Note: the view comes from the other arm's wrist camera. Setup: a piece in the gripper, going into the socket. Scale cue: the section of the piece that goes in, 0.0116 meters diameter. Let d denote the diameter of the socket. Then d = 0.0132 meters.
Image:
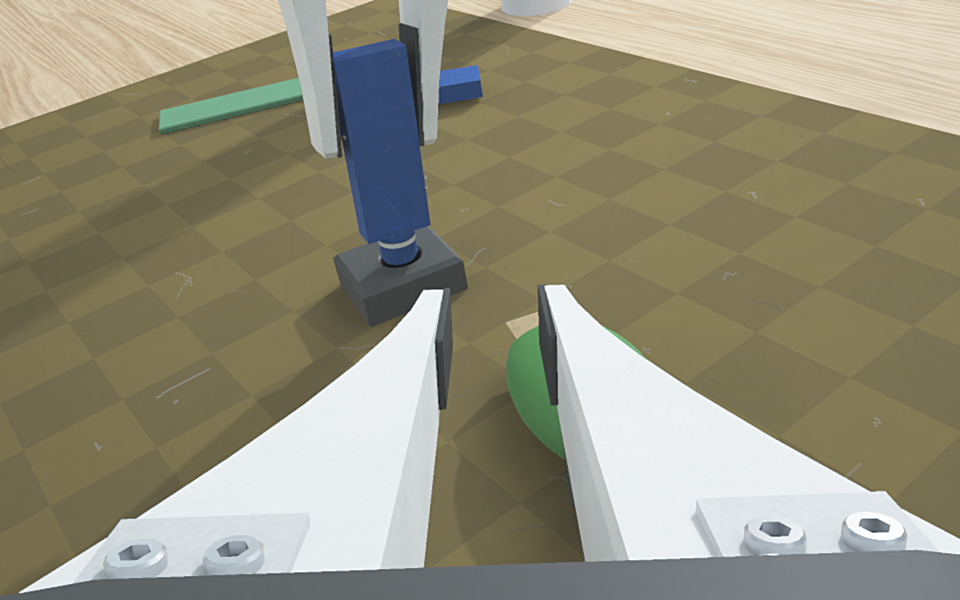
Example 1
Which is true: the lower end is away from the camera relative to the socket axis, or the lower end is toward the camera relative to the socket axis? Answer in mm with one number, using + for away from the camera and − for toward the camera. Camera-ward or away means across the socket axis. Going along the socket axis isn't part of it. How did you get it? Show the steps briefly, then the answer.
Lower end at (399, 256), socket at (400, 255)
Gap along the axis ≈ 2.3 mm
Pushed straight in, it lands at (401, 262)
Its miss has a component of 7.4 px toward the camera
Scale that way ≈ 1.61 px/mm
Offset = 7.4 / 1.61 = 4.6 mm
So: -4.6
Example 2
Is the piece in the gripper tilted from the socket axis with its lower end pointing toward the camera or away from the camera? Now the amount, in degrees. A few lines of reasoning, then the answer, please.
If it were straight, the piece would be seen about 60° from end-on
It's seen about 61° from end-on
Its tail end leans 61 - 60 = 1° away from the camera, so its lower end points toward the camera
So: 1° toward
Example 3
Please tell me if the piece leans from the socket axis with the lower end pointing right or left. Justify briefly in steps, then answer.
Lower end at (399, 256)
50 mm back along its center line: (374, 104)
If it were straight, that would be at (365, 107)
The difference has a component of 10.1 px right
At about 3.56 px/mm, that's 10.1 / 3.56 = 2.8 mm
Its tail end leans asin(2.8 / 50) = 3° that way, so its lower end points left
So: Left
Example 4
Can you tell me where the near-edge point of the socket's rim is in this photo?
(402, 265)
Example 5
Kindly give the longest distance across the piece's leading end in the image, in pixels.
32
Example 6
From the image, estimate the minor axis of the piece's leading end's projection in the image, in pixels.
15
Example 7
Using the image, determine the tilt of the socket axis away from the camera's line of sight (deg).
60
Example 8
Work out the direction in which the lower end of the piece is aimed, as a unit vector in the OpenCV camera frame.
[0.09, 0.84, 0.54]
